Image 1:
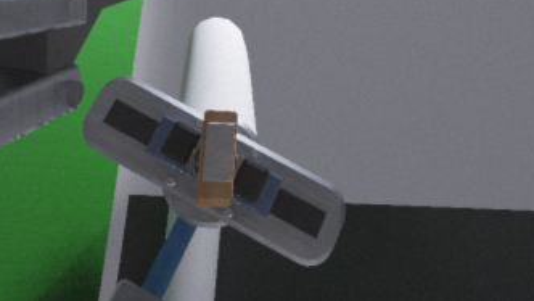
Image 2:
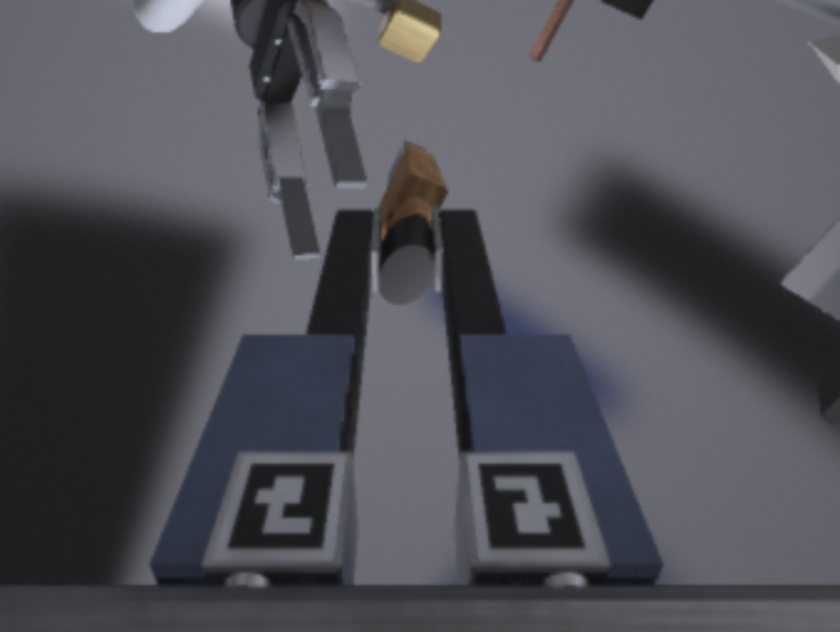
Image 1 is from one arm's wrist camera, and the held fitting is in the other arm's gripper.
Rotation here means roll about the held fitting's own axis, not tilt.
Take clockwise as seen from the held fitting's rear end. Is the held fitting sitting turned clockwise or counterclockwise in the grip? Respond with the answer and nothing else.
clockwise
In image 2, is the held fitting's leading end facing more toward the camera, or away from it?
away
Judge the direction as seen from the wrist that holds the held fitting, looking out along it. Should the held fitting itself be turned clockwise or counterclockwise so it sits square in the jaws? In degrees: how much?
counterclockwise, 24°
